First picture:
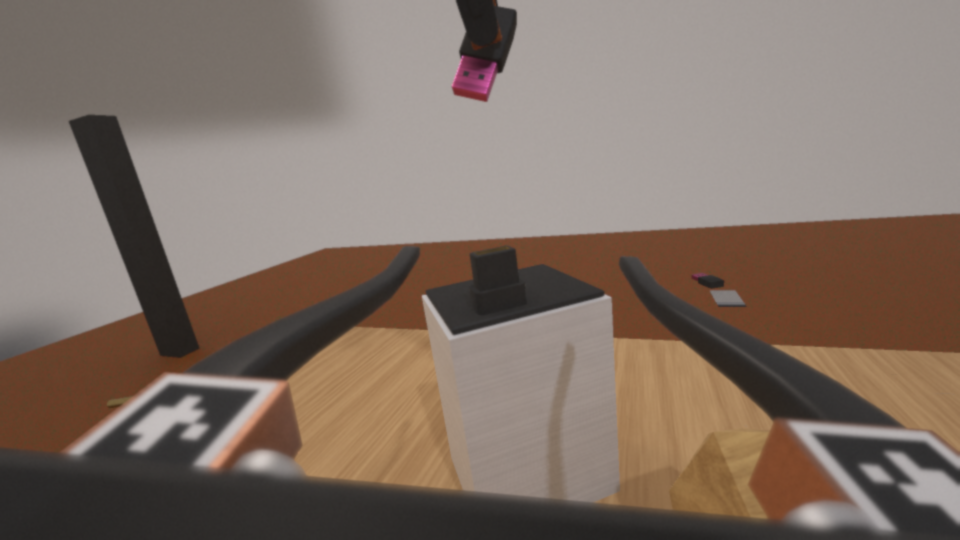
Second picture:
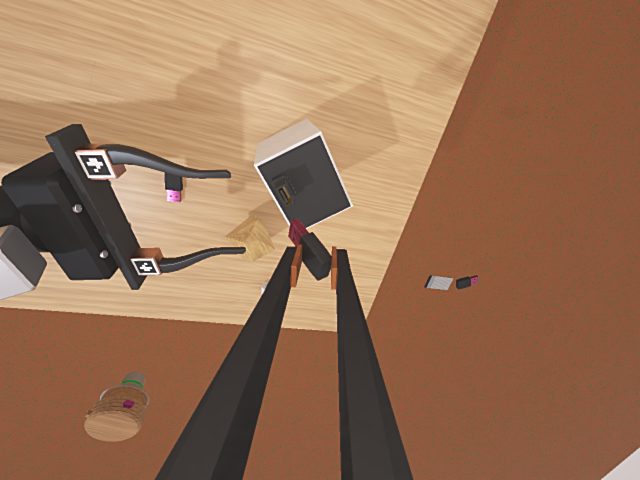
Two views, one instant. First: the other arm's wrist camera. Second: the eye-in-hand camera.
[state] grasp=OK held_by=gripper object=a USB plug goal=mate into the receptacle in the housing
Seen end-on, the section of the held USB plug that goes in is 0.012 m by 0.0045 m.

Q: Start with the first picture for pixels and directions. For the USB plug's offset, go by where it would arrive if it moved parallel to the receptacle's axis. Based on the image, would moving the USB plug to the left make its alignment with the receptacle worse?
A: Yes
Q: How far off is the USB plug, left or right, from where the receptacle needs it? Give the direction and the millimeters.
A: 1.0 mm left
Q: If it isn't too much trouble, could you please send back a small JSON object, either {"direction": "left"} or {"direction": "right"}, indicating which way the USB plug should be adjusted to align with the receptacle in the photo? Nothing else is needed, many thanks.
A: {"direction": "right"}
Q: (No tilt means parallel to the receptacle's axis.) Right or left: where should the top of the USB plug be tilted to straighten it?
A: left
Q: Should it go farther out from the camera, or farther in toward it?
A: Farther in toward the camera, 1.5 mm.
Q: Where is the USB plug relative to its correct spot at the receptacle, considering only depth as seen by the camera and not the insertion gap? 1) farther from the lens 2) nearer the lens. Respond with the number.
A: 1
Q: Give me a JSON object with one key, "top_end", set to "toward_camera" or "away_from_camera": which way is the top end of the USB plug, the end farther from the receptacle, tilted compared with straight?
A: {"top_end": "away_from_camera"}
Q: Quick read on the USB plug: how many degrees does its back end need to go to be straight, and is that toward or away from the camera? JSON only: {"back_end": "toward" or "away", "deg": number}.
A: {"back_end": "toward", "deg": 25}
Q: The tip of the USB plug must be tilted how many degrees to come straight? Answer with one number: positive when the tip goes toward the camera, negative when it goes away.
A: -25°
